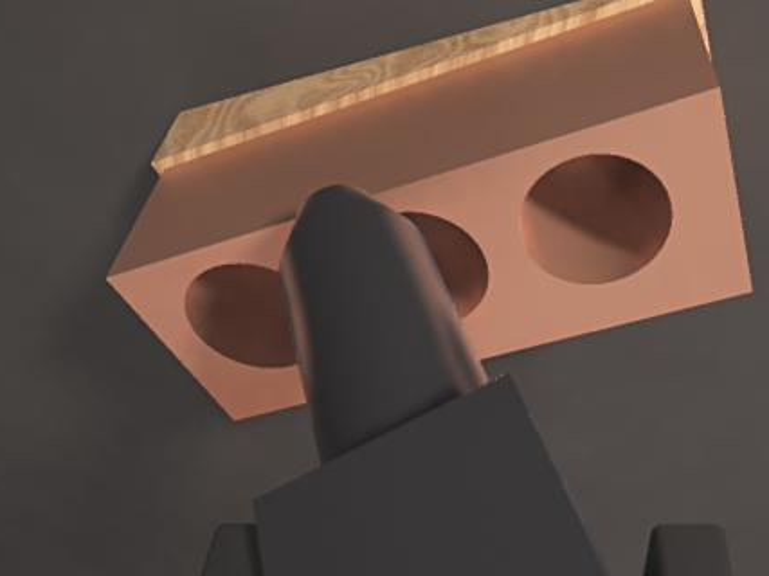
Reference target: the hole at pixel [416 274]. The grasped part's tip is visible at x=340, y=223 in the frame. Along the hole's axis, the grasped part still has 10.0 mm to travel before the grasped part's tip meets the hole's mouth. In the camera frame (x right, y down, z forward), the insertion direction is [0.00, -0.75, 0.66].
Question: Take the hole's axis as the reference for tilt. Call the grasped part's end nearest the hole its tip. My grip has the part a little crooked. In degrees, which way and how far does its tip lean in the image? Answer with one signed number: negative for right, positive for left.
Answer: 17.9°
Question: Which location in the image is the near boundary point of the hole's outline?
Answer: x=430, y=214
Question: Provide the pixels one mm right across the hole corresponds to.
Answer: 4.5
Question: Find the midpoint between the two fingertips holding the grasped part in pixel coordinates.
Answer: x=472, y=557
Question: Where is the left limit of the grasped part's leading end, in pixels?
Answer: x=296, y=220
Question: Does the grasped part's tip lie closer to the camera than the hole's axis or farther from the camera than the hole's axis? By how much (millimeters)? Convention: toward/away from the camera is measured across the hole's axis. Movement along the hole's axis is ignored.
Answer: closer, 16.0 mm
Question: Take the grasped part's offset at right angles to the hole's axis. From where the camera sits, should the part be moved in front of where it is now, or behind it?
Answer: behind
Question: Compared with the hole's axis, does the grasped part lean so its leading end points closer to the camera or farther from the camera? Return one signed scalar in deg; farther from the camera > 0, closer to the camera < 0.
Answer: 6.4
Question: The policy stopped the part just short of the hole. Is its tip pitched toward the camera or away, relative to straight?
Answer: Its tip is pitched away from the camera.
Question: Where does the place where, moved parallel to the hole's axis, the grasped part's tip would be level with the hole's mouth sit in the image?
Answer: x=347, y=194
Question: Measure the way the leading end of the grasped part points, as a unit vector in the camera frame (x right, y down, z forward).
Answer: [-0.33, -0.70, 0.64]
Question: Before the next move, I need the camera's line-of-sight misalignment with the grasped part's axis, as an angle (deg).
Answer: 32.8°
